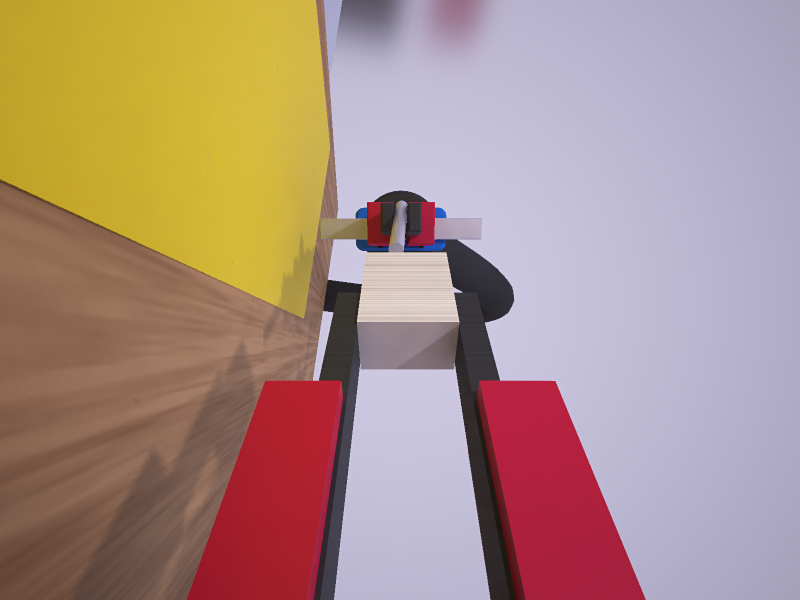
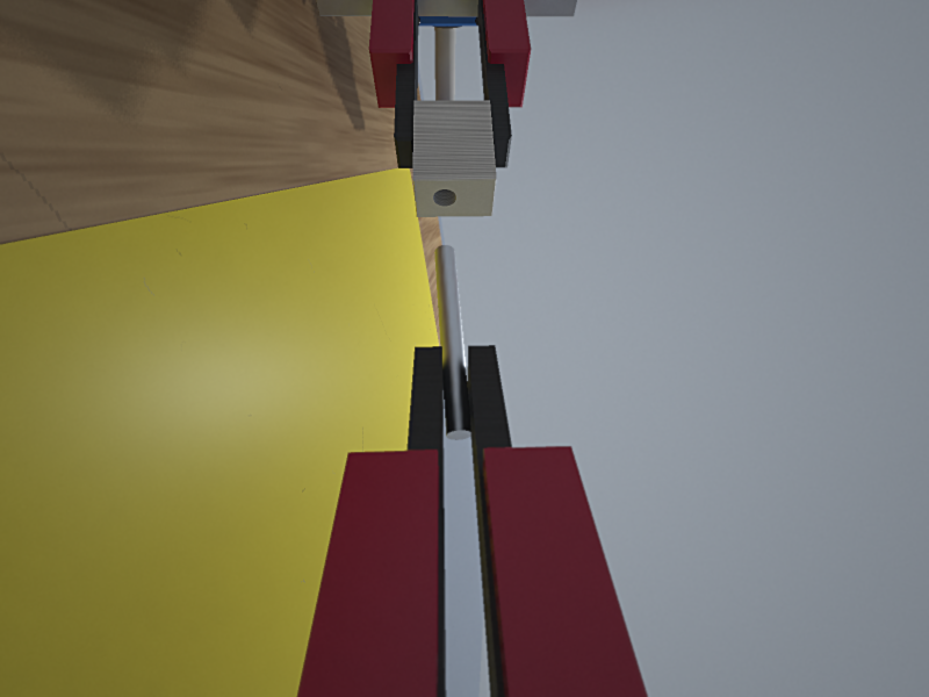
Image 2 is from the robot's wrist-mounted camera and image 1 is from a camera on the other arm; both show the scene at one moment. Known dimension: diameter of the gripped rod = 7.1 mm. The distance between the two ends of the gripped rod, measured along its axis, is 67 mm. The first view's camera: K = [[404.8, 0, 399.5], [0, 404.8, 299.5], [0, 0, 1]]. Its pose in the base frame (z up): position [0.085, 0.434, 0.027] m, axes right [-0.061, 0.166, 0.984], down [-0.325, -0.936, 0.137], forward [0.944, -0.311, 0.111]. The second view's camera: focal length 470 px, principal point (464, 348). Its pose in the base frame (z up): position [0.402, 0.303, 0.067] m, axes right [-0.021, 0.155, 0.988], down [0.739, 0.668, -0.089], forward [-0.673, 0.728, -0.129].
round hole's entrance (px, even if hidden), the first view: (396, 275)
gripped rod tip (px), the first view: (396, 249)
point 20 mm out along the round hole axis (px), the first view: (396, 251)
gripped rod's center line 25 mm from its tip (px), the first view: (398, 230)
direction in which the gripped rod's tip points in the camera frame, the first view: [-0.04, 0.50, -0.87]
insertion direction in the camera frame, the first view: [0.00, 0.59, -0.81]
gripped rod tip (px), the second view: (444, 252)
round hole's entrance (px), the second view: (444, 197)
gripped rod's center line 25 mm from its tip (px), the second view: (449, 310)
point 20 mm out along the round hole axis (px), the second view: (445, 240)
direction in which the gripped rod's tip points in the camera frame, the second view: [-0.08, -0.85, 0.52]
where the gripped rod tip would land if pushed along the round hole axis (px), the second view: (443, 190)
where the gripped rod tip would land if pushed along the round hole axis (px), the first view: (395, 283)
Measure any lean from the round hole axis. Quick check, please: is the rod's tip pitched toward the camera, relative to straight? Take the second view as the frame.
No
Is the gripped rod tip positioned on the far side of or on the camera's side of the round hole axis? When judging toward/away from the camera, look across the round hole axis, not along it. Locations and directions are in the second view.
camera's side
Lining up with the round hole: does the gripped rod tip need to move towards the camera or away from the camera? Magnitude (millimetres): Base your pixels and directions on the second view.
3.8 mm away
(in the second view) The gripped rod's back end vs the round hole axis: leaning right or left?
right
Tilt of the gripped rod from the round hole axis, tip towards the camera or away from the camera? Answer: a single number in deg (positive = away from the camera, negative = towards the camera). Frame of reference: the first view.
-6
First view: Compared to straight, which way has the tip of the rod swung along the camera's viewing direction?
Toward the camera
